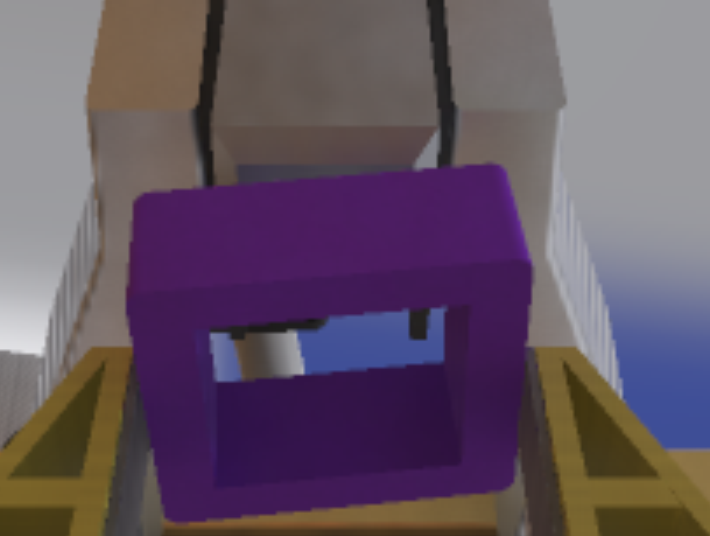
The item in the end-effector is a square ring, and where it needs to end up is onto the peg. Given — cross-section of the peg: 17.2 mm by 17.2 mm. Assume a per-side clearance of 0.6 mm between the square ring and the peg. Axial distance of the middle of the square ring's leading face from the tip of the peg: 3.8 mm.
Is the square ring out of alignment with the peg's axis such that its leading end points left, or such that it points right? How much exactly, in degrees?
left, 4.8 degrees
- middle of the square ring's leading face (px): (326, 297)
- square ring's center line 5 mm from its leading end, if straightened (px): (326, 356)
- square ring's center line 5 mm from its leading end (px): (332, 355)
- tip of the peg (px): (325, 225)
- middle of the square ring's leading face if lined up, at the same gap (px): (325, 265)
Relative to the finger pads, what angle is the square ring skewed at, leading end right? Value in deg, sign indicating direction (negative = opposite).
-4.8
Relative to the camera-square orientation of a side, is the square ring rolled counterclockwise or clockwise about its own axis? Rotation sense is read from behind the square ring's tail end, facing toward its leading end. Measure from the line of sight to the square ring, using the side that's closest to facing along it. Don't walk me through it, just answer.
clockwise
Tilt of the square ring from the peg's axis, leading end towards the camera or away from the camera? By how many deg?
away, 0.6 degrees
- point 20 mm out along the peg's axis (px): (323, 480)
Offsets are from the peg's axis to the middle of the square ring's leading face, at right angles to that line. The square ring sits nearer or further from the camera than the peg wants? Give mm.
Further, 4 mm.
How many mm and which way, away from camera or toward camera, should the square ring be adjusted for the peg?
4 mm toward the camera.
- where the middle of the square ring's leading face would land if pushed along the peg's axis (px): (327, 256)
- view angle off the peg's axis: 49.7 degrees
